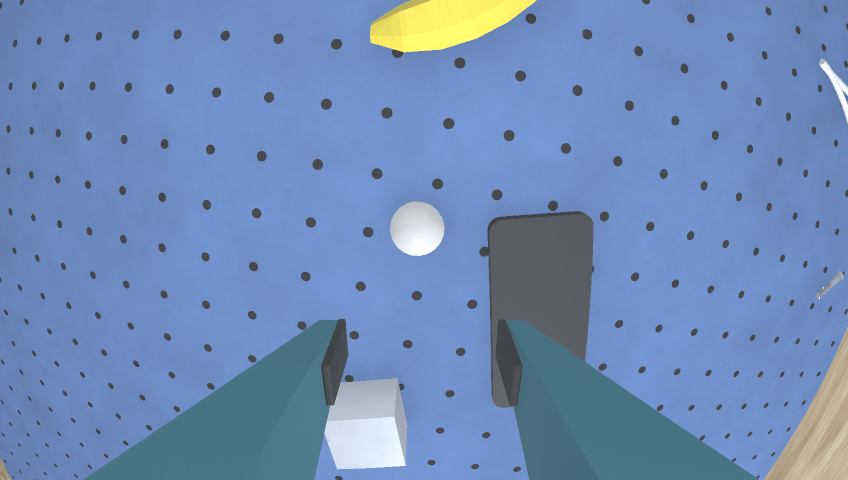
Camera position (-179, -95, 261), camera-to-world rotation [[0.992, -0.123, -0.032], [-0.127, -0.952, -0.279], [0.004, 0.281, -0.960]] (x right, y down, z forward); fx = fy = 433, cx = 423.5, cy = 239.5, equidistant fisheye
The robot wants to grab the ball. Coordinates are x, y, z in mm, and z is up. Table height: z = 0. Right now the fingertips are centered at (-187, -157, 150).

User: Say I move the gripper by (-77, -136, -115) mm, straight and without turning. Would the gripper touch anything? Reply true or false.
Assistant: true
